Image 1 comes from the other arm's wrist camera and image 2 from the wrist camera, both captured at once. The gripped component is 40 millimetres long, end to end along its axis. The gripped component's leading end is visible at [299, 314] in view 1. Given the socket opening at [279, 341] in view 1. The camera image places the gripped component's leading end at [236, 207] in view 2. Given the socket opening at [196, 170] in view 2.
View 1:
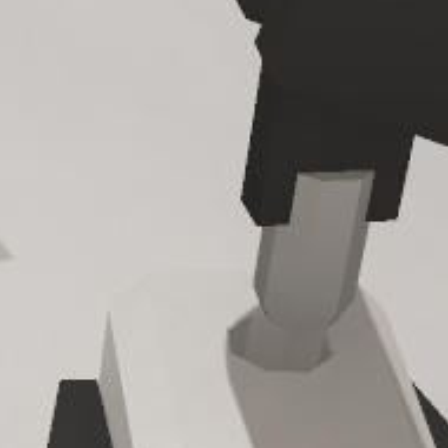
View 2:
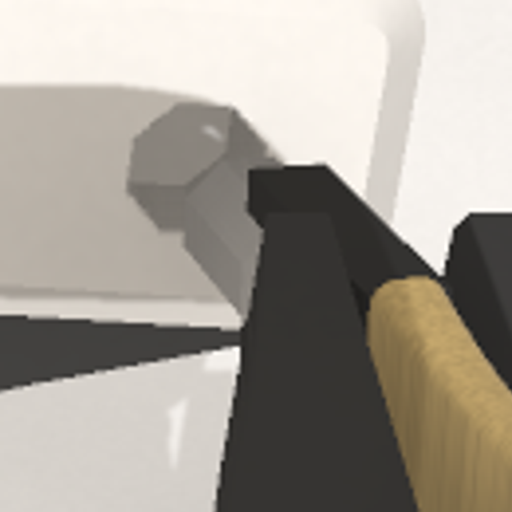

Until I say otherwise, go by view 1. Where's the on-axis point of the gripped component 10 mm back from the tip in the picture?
[329, 148]
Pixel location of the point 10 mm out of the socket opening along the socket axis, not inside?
[312, 183]
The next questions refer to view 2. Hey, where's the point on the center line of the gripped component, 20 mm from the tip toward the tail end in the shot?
[396, 387]
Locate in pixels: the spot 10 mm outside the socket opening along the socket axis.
[248, 250]
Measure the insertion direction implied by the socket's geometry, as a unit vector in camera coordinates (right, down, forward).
[-0.04, -0.40, 0.91]
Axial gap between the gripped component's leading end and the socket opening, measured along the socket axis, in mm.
0.7 mm
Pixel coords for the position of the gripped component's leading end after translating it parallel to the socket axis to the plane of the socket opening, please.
[232, 201]
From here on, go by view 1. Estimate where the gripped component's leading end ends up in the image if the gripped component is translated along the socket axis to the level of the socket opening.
[297, 324]
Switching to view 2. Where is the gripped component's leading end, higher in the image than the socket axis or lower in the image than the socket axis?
lower
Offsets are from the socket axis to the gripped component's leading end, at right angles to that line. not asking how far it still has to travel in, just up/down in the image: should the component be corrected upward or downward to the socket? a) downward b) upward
b
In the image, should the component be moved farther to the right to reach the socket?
No
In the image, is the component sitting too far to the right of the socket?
Yes
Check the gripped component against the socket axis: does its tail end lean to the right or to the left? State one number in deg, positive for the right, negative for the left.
4
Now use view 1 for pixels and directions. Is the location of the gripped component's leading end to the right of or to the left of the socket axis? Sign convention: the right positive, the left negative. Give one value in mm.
0.7
